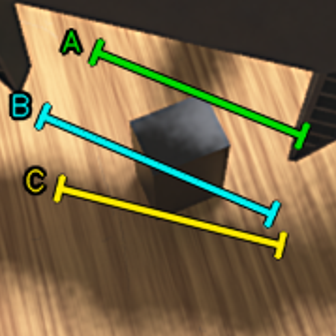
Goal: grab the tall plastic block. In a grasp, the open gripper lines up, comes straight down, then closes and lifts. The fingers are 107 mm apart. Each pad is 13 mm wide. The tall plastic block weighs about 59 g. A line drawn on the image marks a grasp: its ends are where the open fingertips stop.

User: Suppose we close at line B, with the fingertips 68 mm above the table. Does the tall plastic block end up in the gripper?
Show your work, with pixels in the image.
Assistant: Open fingertips: (43, 116) and (272, 214)
Way in: clear.
Between the pads: nothing. They close 3 mm short of it.
Answer: No.
